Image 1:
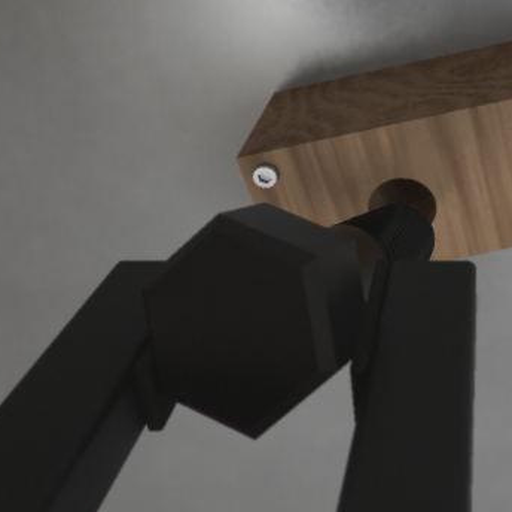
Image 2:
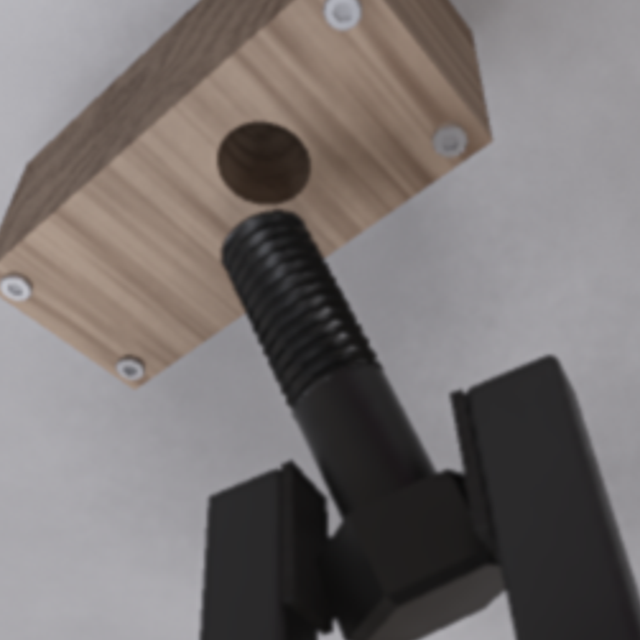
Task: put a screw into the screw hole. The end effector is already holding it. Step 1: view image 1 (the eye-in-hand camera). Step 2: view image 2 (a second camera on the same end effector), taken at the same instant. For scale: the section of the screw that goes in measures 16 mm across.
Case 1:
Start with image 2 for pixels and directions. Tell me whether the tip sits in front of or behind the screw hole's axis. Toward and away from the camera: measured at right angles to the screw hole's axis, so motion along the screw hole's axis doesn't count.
Behind

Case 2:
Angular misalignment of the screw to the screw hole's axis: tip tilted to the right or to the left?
Left

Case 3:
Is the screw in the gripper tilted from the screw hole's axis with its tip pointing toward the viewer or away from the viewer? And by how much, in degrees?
10° toward

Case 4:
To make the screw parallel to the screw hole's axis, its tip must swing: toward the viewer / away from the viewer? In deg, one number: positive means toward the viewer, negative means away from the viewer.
-10
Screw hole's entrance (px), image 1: [402, 208]
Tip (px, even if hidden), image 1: [401, 238]
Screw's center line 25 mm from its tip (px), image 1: [359, 260]
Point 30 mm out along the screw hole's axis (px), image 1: [395, 282]
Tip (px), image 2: [263, 242]
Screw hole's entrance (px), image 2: [264, 165]
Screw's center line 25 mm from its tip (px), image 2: [321, 358]
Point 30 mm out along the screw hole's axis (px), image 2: [252, 270]
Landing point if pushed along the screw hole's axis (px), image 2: [269, 181]
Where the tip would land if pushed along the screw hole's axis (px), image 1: [405, 196]

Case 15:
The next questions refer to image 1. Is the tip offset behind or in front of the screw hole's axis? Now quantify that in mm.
3.3 mm in front

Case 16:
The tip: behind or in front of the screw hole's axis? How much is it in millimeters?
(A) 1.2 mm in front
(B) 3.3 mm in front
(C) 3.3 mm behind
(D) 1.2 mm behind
B
